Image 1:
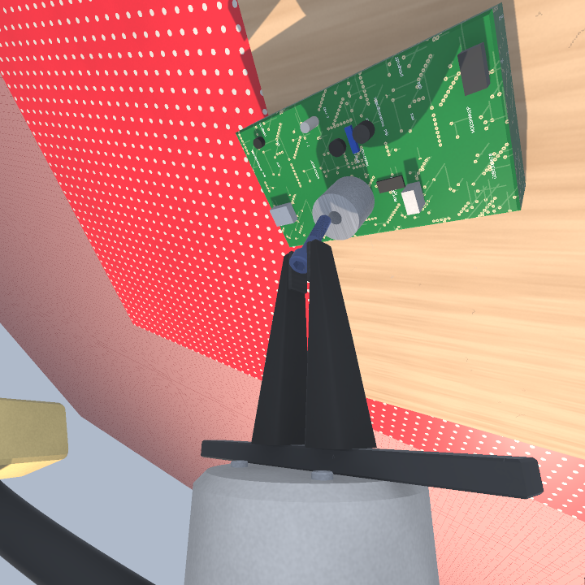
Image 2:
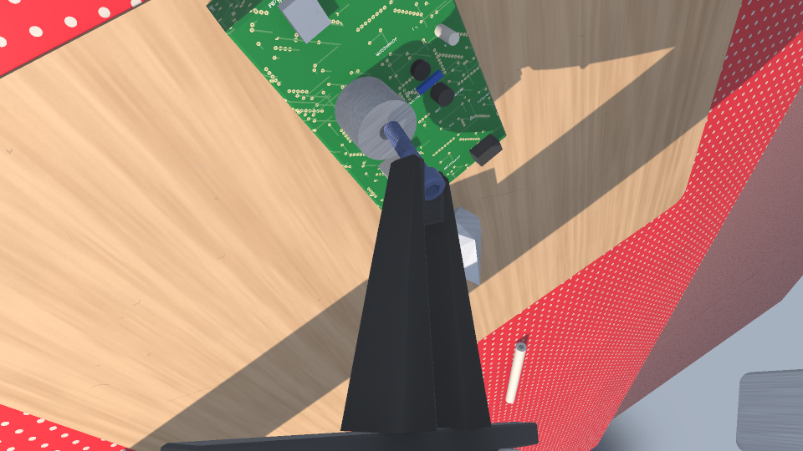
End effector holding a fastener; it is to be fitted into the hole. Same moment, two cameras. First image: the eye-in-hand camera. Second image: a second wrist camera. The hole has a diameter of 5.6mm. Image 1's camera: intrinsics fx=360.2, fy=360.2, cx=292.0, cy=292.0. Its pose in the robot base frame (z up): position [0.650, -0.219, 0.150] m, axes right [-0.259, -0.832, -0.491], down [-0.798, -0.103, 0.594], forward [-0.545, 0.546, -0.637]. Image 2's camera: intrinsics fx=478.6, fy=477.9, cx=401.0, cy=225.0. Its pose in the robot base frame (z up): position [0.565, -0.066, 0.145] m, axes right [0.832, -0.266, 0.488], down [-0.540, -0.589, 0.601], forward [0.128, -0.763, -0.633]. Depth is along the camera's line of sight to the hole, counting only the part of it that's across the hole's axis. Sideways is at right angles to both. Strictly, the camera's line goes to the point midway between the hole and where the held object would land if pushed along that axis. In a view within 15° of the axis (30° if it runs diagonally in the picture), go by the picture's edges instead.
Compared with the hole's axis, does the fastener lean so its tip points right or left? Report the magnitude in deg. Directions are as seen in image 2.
right, 8.4°

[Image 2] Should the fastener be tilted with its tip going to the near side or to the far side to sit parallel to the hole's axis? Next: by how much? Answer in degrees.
far side, 2.5°

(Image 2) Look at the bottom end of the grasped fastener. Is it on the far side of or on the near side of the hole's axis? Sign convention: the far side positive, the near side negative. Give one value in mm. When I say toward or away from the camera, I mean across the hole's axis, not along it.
-2.4

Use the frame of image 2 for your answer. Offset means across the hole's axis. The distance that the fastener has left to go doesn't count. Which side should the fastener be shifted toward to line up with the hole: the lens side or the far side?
the far side
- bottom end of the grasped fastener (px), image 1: (325, 220)
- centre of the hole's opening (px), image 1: (335, 217)
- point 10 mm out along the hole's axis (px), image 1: (323, 230)
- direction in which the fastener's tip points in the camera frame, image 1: [0.38, -0.70, 0.61]
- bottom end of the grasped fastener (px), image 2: (391, 127)
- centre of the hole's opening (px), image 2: (388, 131)
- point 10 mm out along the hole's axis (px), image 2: (405, 148)
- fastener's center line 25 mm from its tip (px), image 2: (429, 186)
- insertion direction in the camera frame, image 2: [-0.49, -0.60, 0.63]
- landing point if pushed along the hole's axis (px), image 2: (386, 123)
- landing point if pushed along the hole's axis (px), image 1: (328, 216)

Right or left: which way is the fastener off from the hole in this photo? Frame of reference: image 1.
It's off to the left.

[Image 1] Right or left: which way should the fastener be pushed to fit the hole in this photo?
It should be pushed to the right.
